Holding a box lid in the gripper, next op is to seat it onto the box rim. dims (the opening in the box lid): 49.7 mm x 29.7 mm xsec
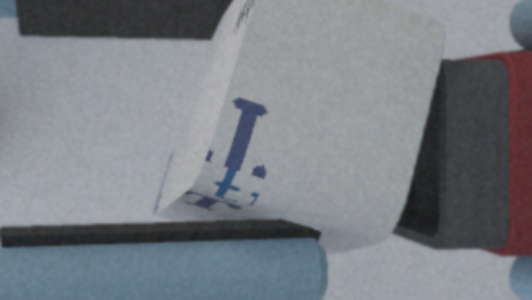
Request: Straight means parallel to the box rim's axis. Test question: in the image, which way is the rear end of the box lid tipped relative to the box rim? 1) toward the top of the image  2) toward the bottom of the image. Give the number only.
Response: 1
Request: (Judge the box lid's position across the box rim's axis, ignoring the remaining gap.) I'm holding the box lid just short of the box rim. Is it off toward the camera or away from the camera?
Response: It's off toward the camera.
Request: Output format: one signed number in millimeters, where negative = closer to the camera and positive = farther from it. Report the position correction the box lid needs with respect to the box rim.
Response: 3.6
